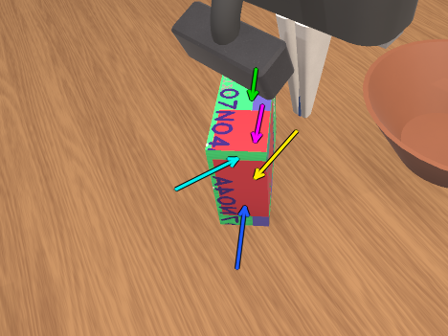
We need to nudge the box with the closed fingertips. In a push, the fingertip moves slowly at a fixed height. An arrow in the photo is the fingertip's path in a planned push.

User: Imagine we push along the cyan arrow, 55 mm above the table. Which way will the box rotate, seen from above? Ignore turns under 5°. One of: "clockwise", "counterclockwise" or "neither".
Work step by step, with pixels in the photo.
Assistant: The push goes from (176, 189) to (237, 158).
In the photo, it goes mostly right.
The center of mass is at (247, 139). Projected to the push's height, it's at (245, 116).
The push's line passes below the center of mass.
Pushing right, below the center of mass, turns it counterclockwise.
Answer: counterclockwise
